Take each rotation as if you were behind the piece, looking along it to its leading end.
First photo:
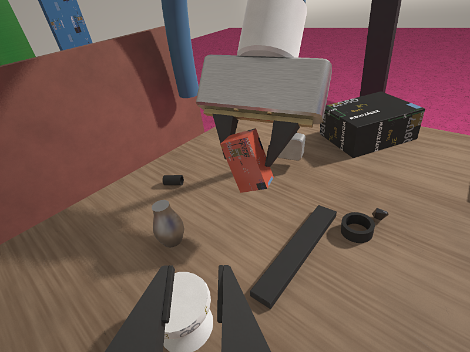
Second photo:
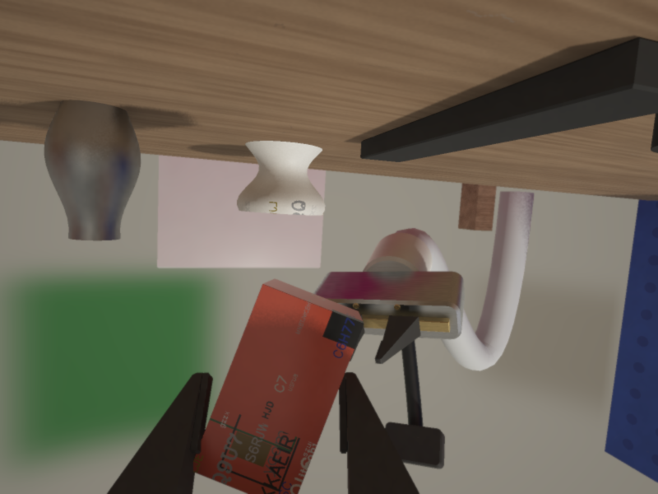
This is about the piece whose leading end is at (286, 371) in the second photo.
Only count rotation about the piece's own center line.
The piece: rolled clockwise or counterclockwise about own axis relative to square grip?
Clockwise
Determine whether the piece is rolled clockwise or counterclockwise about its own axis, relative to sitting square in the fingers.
Clockwise
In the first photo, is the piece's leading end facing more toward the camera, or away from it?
Toward
